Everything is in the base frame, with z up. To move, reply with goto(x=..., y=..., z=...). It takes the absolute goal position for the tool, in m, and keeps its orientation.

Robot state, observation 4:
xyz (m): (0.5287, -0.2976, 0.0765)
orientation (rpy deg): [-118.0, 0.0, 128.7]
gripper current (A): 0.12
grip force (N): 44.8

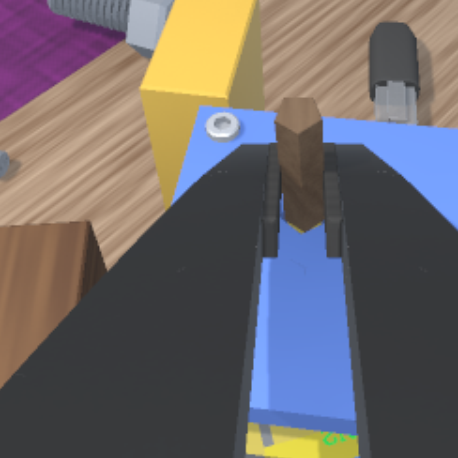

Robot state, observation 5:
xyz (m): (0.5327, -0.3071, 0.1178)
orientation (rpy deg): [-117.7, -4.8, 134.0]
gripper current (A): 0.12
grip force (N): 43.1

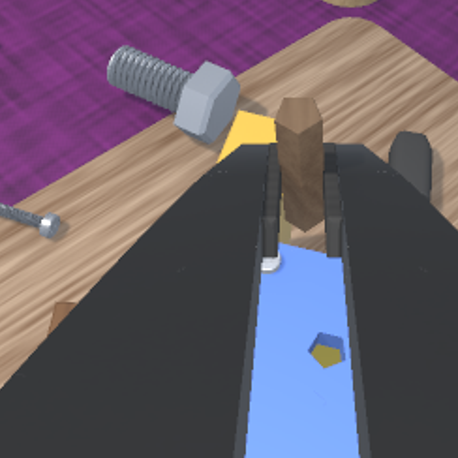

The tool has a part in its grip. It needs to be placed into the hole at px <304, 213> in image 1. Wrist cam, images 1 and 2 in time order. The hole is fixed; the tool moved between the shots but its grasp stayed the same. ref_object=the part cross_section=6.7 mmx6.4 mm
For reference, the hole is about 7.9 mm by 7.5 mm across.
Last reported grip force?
43.1 N
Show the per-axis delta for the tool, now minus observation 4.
(0.0040, -0.0095, 0.0413)
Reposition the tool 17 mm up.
goto(x=0.5327, y=-0.3071, z=0.1348)
